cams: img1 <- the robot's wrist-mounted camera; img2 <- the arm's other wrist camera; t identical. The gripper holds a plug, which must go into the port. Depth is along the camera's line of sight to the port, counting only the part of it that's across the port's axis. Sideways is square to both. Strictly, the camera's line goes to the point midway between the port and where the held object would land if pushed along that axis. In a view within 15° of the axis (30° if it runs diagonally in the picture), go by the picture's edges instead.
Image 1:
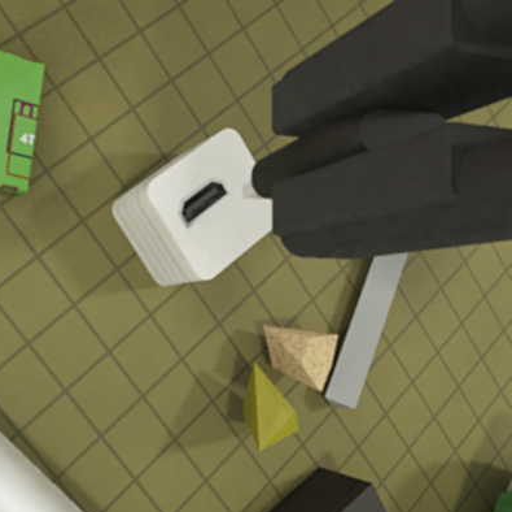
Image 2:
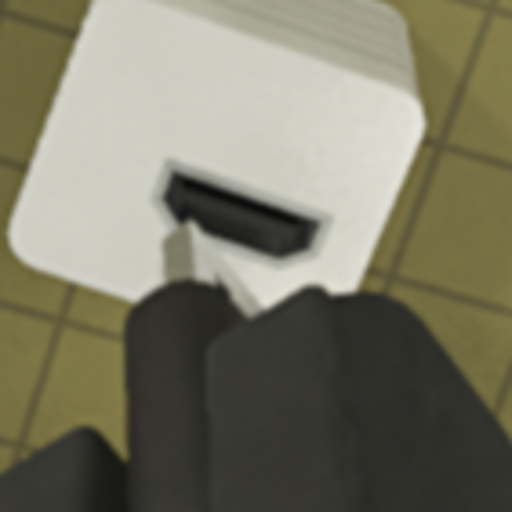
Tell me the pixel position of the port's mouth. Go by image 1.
(203, 200)
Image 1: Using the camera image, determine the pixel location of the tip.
(271, 189)
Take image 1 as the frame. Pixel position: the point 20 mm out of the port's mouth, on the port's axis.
(253, 179)
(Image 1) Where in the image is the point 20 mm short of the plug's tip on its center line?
(327, 166)
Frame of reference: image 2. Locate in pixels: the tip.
(217, 292)
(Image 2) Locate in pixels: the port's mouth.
(238, 219)
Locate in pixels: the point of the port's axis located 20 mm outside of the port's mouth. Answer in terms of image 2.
(228, 342)
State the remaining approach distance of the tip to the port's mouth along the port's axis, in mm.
20.5 mm
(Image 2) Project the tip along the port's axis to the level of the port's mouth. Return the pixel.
(228, 172)
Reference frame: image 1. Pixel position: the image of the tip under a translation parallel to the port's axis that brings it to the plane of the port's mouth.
(218, 208)
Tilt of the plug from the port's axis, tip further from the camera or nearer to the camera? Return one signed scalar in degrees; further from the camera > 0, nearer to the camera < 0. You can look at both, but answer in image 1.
10
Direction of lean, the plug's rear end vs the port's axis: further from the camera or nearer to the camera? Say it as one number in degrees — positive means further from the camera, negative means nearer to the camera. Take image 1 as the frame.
-10
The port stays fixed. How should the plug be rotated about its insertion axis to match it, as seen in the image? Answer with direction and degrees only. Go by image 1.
counterclockwise 36 degrees
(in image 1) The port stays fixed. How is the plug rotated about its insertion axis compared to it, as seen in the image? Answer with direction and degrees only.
clockwise 36 degrees
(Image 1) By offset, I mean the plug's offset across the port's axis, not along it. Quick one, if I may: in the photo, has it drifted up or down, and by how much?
Down, 3.3 mm
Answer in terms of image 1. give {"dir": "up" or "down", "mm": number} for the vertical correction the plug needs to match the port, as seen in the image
{"dir": "up", "mm": 3.3}
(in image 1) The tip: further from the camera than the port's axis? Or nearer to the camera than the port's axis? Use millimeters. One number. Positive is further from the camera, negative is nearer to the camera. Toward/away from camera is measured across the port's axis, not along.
3.4
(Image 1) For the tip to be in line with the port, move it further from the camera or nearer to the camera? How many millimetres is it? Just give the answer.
nearer, 3.4 mm
